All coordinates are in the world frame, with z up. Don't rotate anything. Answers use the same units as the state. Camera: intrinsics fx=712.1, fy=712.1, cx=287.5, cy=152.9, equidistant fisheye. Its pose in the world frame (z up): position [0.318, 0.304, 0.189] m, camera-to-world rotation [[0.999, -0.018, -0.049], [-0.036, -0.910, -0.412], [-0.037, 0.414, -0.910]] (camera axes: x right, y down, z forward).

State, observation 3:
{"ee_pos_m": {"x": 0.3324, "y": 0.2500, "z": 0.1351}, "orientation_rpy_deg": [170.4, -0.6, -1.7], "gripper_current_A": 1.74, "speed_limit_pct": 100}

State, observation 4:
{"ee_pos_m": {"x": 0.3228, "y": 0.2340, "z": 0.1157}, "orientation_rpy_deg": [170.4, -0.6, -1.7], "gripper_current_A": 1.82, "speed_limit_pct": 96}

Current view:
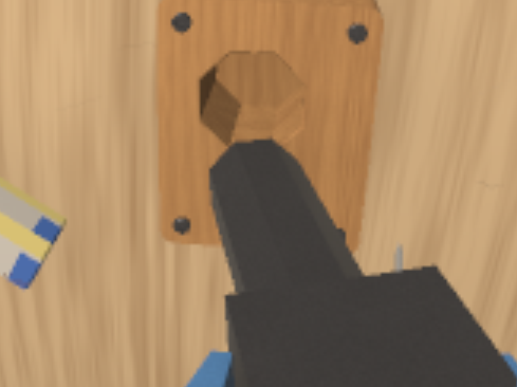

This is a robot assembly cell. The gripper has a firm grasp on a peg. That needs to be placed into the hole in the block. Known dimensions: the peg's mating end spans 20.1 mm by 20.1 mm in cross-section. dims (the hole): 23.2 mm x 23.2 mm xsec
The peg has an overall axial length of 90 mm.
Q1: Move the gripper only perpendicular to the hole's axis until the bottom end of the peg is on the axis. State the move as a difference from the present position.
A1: {"x": -0.0002, "y": 0.0167, "z": 0.0000}
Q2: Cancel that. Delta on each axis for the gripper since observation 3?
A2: {"x": -0.0096, "y": -0.0160, "z": -0.0194}
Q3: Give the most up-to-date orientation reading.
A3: [170.4, -0.6, -1.7]
